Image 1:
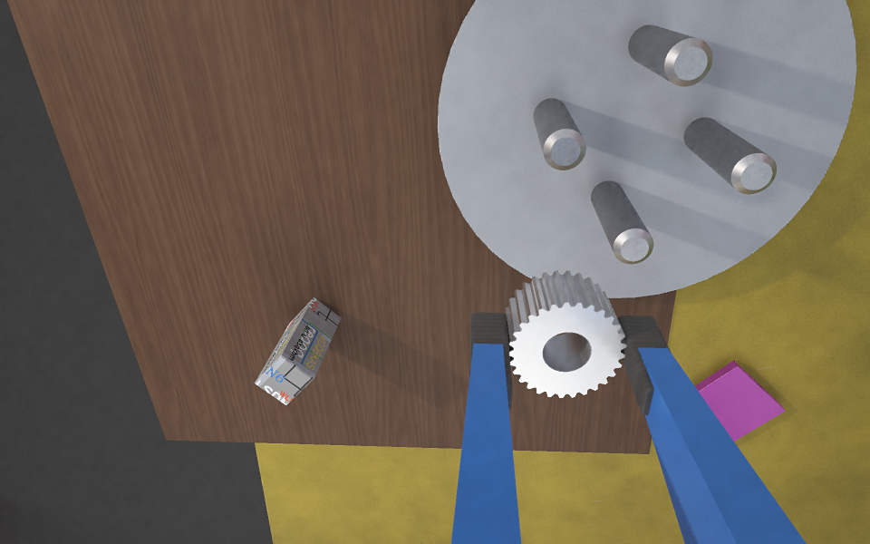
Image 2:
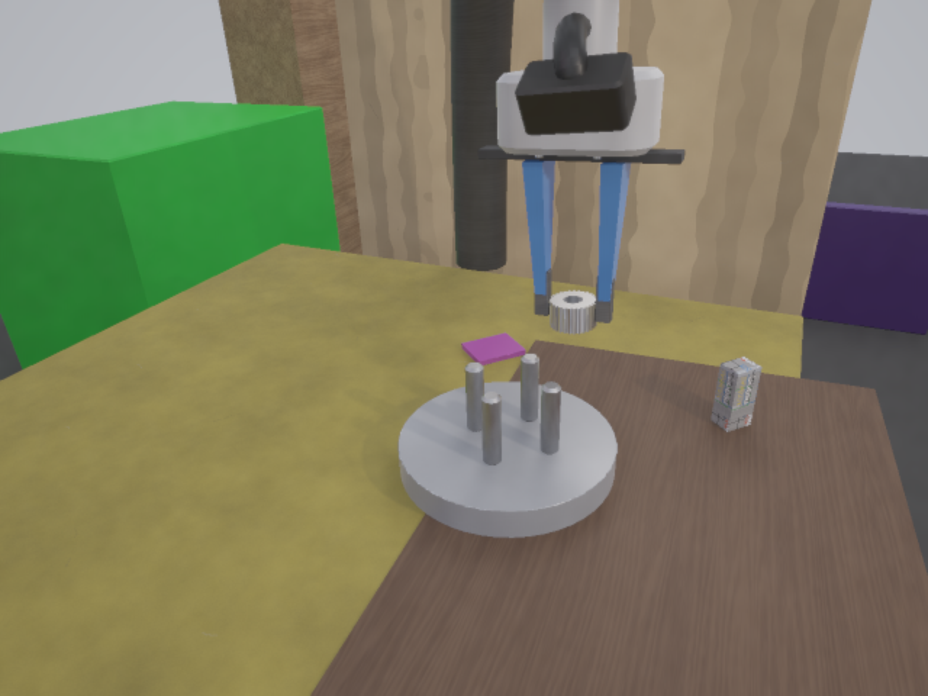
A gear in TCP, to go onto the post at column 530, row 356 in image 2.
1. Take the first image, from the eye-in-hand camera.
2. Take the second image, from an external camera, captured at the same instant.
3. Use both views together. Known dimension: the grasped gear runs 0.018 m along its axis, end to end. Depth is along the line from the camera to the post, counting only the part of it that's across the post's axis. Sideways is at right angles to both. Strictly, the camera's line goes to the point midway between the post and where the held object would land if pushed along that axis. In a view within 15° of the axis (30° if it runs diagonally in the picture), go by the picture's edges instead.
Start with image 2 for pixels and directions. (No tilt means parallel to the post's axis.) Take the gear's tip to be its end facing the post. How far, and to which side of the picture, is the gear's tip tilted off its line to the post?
2.7° to the right
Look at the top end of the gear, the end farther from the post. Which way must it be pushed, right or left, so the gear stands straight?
Right
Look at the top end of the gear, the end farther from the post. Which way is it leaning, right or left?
Left
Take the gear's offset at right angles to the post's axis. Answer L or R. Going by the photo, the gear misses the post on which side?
R
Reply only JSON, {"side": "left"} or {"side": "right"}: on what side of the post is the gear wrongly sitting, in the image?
{"side": "right"}
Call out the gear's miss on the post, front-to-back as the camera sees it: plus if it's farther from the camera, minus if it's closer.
+4.2 mm
